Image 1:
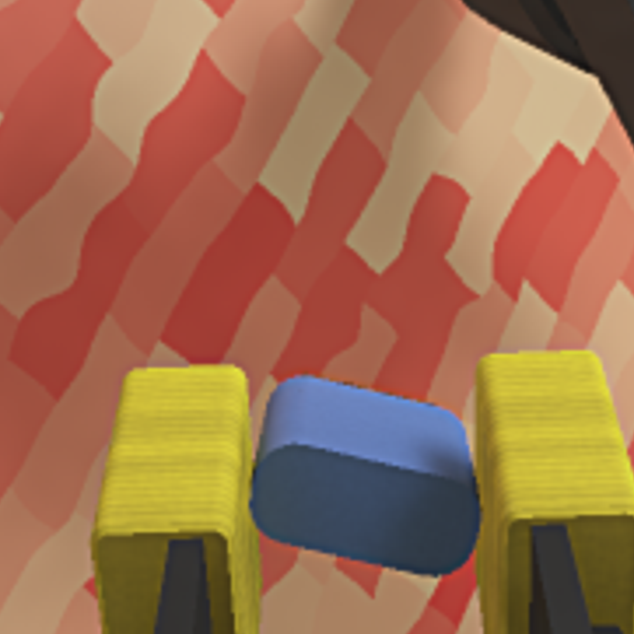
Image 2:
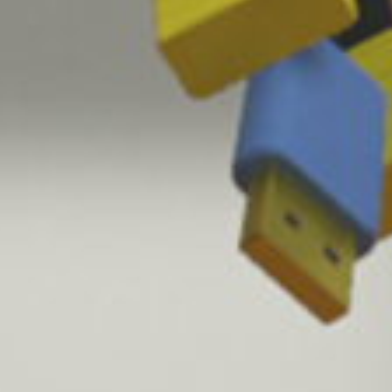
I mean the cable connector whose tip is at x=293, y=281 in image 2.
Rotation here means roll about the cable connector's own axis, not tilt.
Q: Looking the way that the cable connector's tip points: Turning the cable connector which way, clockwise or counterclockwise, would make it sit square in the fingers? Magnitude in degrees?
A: 15.9 degrees counterclockwise
